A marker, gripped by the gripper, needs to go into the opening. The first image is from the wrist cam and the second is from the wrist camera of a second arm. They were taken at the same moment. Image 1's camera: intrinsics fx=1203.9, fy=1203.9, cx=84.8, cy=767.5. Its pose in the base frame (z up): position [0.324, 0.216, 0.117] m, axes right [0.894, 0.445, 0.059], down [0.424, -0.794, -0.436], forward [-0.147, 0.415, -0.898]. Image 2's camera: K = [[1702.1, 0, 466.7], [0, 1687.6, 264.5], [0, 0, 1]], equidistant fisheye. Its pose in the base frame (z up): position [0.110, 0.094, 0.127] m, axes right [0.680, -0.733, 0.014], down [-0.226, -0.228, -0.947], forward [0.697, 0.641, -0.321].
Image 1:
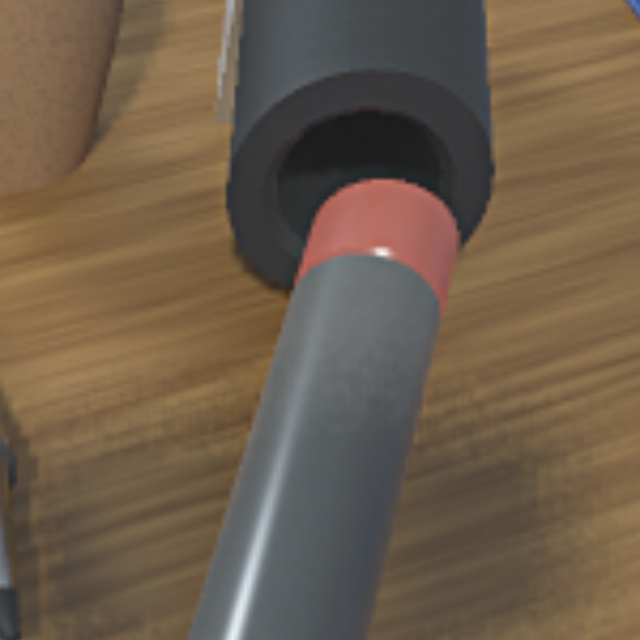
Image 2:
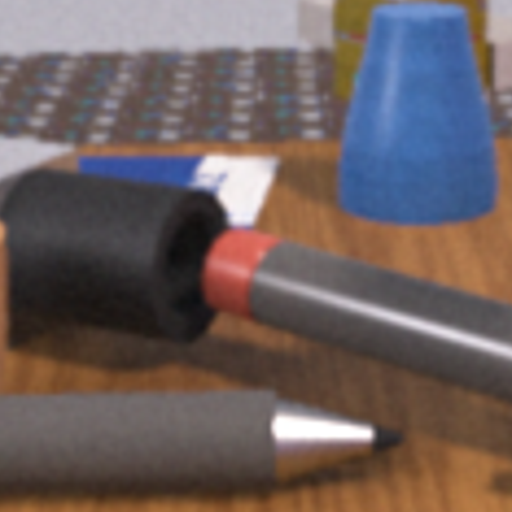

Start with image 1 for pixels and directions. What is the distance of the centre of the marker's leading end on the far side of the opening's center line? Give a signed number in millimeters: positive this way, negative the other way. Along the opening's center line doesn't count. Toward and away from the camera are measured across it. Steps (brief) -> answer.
Image 1: leading end at (385, 237), opening at (356, 195)
Image 2: leading end at (228, 268), opening at (193, 266)
Let g be the gap along the axis, d the offset away from image 1's camera, and s the offset to the right in image 1
s ≈ 3.3 mm
In image 1 it looks 4.7 mm out along the axis: 0.62 g + 0.79 d - 0.01 s = 4.7
In image 2 it looks -0.7 mm across the axis (down is positive): 0.8 d - 0.6 s = -0.7
Solving: g = 5.6 mm, d = 1.6 mm
So: 1.6
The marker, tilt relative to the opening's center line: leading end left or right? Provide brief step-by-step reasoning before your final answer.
Leading end at (385, 237)
50 mm back along its center line: (291, 586)
If it were straight, that would be at (384, 591)
The difference has a component of 93.0 px left
At about 10.26 px/mm, that's 93.0 / 10.26 = 9.1 mm
Its tail end leans asin(9.1 / 50) = 10° that way, so its leading end points right
So: right
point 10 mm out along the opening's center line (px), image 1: (355, 254)
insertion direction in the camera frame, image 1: [0.11, -0.89, 0.44]
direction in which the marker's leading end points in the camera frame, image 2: [-0.84, -0.23, 0.50]
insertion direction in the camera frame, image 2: [-0.92, -0.14, 0.36]
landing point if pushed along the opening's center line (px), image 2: (203, 264)
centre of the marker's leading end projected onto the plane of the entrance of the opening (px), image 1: (385, 204)
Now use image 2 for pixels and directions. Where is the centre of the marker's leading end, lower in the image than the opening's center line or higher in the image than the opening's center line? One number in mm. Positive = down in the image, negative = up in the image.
-0.7
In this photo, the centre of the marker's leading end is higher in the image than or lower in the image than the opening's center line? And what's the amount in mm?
higher, 0.7 mm
